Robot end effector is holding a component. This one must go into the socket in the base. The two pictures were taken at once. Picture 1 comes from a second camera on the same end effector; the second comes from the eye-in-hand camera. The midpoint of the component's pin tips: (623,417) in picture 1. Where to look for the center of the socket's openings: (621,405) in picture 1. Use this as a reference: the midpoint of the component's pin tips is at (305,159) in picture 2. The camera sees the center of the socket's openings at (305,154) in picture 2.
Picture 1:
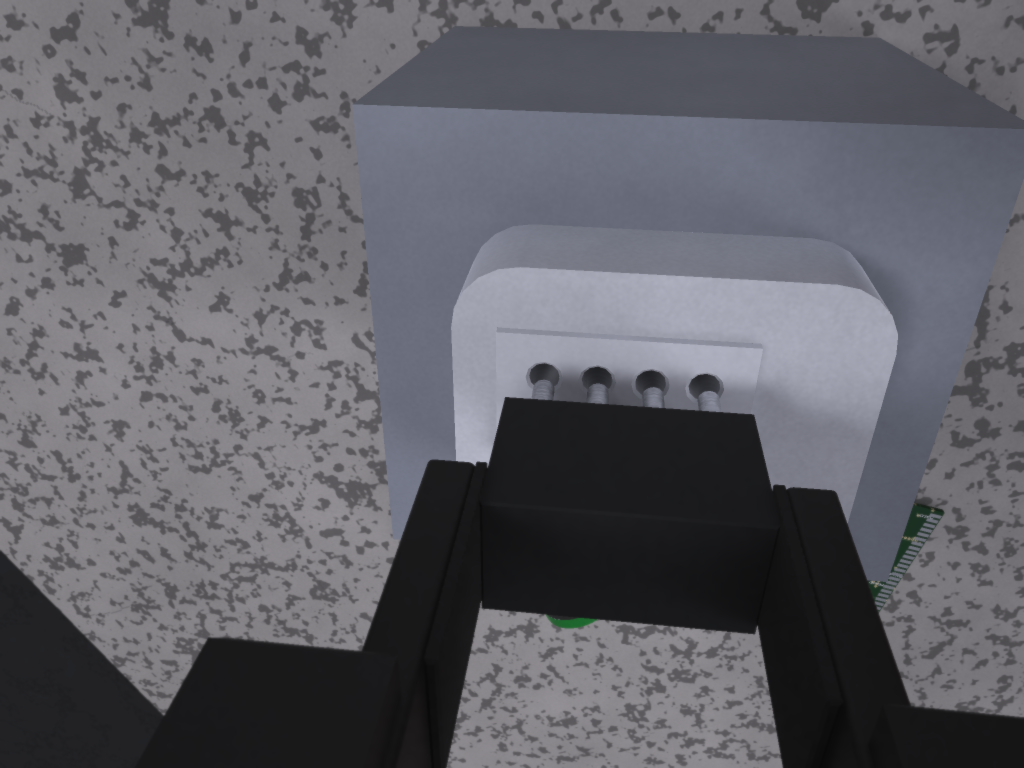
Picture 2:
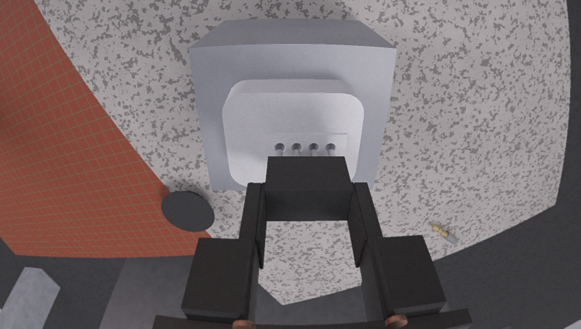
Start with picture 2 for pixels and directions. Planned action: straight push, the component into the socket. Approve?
Yes. It's lined up and straight, so push it straight in.
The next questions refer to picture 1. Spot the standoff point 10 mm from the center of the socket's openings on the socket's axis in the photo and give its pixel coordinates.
(621,443)
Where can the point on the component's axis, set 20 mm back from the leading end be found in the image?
(622,503)
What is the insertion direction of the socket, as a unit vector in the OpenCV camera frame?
[0.11, -0.52, 0.85]
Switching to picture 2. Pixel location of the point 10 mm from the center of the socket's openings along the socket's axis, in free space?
(306,167)
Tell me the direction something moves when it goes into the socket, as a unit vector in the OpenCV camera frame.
[0.00, -0.57, 0.82]
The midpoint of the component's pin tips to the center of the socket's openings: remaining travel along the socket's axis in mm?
3.4 mm
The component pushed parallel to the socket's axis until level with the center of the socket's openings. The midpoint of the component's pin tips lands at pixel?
(304,155)
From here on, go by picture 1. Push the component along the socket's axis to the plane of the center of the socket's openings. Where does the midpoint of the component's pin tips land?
(623,405)
